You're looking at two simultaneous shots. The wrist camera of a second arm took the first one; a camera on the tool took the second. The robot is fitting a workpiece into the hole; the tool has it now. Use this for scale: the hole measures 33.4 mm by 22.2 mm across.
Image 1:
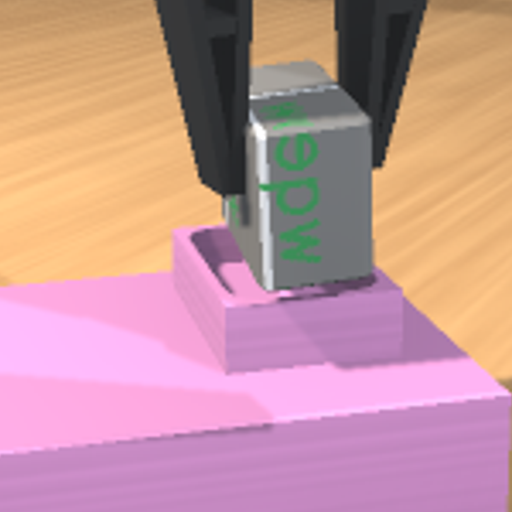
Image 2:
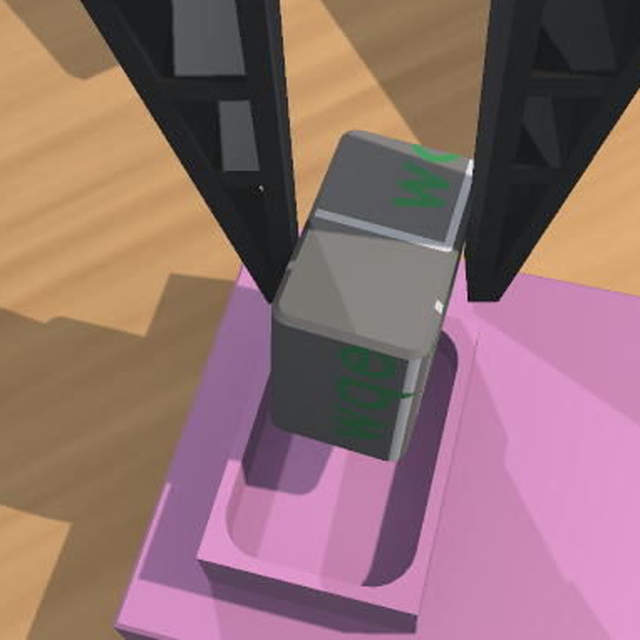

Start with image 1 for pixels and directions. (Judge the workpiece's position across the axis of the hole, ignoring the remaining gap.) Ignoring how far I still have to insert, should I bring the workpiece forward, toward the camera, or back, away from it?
I should bring it back.
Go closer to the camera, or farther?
Farther.
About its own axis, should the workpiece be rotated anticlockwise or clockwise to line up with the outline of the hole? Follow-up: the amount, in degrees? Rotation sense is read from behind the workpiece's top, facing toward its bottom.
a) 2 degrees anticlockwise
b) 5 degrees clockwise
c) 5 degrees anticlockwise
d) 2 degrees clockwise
a
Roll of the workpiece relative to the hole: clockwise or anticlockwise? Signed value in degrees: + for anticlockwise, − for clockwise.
-2
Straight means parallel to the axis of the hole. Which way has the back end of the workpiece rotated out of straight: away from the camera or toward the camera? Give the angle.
Toward the camera, 8°
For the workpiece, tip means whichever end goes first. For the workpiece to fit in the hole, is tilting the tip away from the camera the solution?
No
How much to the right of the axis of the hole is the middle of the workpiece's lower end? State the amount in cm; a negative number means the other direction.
0.2
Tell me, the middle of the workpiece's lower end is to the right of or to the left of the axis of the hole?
right
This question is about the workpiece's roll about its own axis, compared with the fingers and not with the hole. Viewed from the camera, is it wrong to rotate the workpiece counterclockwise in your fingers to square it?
No
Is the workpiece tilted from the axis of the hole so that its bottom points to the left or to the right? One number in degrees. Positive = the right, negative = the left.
2
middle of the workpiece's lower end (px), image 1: [293, 244]
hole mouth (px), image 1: [278, 256]
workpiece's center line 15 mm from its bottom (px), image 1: [289, 147]
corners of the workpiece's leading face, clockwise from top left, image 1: [225, 215], [318, 202], [370, 277], [265, 293]
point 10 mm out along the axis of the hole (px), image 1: [277, 192]
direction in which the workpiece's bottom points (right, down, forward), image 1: [0.07, 0.93, 0.36]
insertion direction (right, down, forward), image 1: [0.03, 0.97, 0.23]
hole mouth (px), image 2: [346, 434]
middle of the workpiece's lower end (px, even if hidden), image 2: [365, 350]
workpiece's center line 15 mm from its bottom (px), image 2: [376, 277]
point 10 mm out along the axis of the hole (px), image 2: [342, 400]
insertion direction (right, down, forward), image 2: [0.04, 0.53, 0.85]
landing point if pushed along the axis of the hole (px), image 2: [366, 367]
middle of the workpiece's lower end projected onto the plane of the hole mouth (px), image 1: [293, 276]
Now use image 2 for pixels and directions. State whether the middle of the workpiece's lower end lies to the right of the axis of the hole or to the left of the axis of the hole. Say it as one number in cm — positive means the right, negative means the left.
0.3
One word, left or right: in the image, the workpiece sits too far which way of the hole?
right
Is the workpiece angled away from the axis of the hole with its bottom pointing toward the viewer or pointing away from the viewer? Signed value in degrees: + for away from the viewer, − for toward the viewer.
-5
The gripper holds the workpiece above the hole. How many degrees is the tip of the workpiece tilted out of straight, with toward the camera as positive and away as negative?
+5°
